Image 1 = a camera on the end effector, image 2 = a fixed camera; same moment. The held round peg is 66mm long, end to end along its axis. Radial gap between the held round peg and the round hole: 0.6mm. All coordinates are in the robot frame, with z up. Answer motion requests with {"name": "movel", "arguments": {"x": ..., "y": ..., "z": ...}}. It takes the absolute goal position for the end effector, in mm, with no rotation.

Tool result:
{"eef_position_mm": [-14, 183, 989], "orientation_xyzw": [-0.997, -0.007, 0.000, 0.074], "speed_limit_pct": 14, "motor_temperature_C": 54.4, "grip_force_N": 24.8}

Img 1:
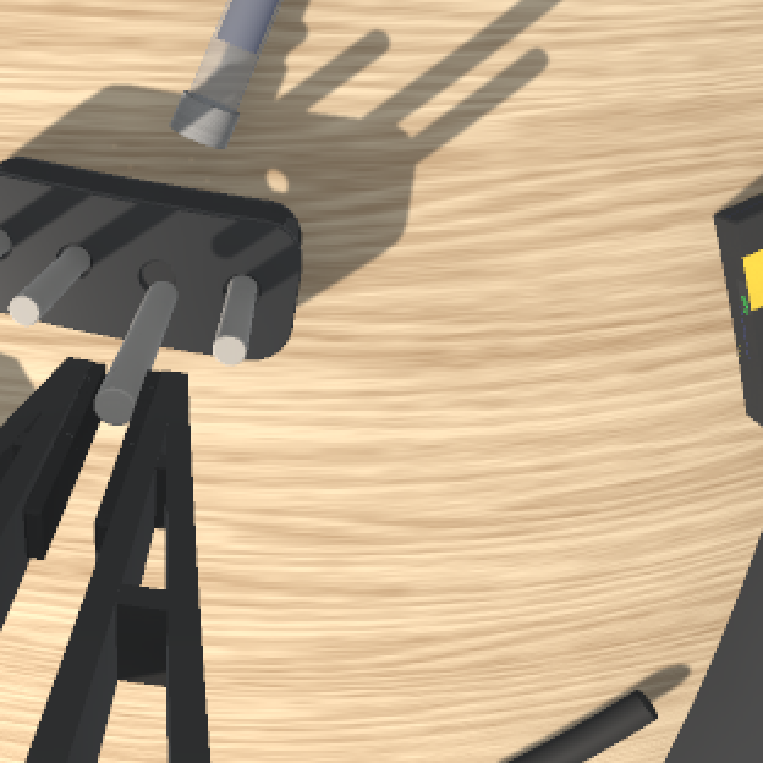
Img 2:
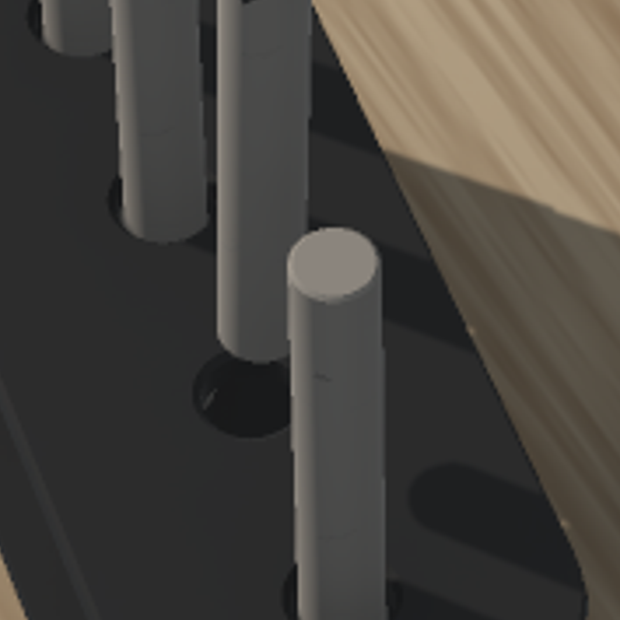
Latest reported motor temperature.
54.4 C
